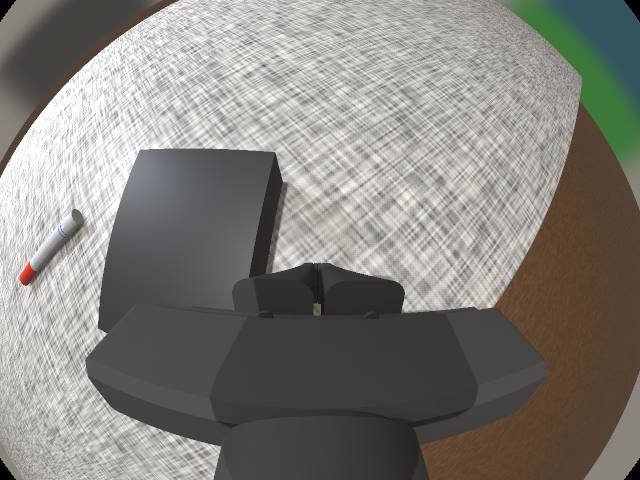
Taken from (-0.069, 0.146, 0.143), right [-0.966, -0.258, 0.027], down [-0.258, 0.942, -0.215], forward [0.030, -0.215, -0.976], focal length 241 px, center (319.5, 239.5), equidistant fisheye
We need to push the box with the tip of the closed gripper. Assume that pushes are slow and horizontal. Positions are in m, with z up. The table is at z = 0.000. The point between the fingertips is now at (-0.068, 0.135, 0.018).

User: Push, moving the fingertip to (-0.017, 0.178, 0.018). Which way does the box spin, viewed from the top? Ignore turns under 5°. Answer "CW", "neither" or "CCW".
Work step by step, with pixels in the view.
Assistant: The push goes from (317, 271) to (207, 320).
In the view, it goes mostly left.
The center of mass is at (183, 252).
The push's line passes below the center of mass.
Pushing left, below the center of mass, turns it clockwise.
Answer: CW
